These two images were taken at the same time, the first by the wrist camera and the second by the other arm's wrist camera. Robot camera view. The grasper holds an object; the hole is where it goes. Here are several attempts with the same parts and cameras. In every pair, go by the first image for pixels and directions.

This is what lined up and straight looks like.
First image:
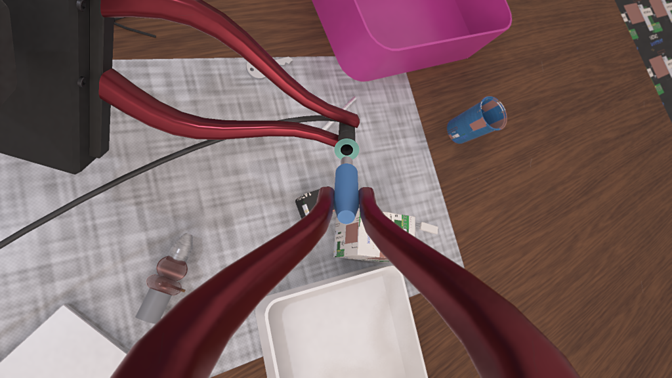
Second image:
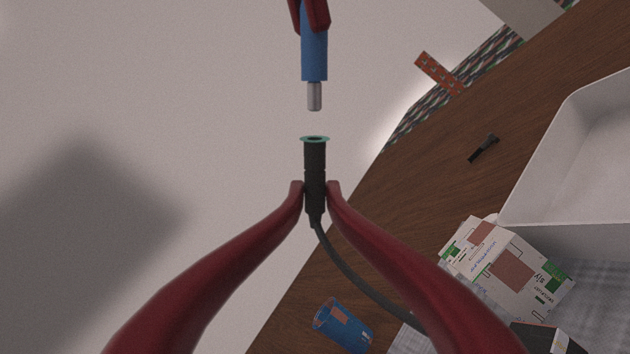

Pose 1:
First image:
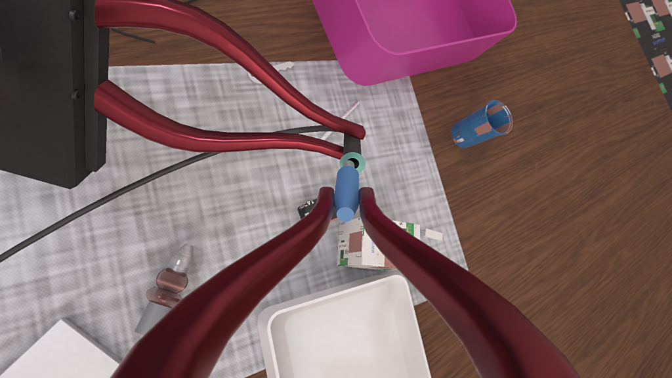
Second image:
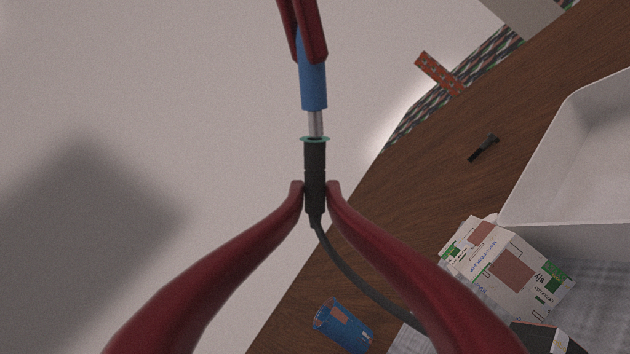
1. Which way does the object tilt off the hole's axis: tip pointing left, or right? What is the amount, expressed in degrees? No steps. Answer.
1.5° right
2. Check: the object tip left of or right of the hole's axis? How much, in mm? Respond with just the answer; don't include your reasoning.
1.8 mm left
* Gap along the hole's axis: 1.1 mm
